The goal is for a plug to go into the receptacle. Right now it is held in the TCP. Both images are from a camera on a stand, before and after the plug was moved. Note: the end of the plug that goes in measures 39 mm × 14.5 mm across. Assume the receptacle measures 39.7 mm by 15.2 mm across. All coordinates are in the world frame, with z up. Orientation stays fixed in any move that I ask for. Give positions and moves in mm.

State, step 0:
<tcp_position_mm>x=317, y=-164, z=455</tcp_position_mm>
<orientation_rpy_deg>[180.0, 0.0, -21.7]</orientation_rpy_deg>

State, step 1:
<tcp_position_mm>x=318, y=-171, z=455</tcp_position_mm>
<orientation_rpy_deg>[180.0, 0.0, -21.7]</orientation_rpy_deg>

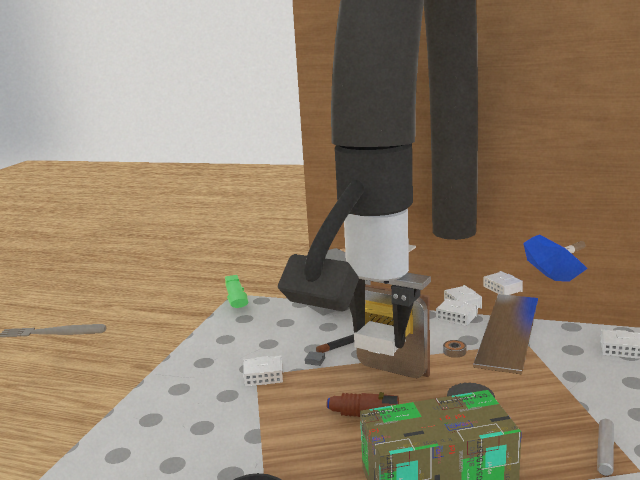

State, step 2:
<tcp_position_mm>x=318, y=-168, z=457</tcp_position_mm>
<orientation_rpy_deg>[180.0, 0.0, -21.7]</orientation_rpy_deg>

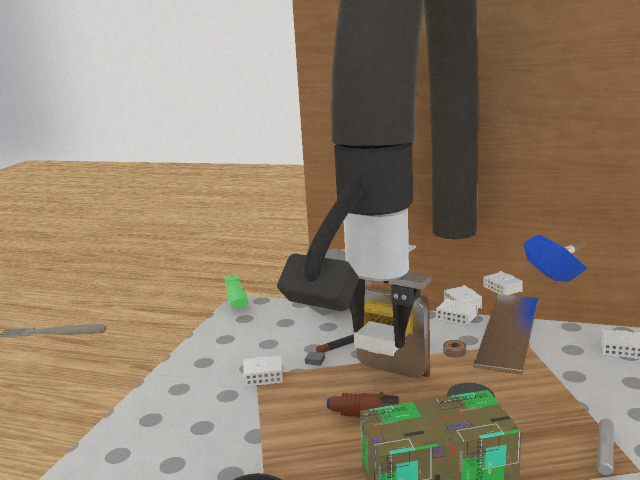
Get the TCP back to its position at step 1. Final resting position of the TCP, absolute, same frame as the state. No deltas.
x=318, y=-171, z=455

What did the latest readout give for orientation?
[180.0, 0.0, -21.7]

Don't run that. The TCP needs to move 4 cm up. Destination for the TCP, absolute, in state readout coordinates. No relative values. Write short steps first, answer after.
Now at x=318, y=-168, z=457
Move by x=0, y=0, z=40
x: 318 + 0 = 318
y: -168 + 0 = -168
z: 457 + 40 = 497
=> x=318, y=-168, z=497
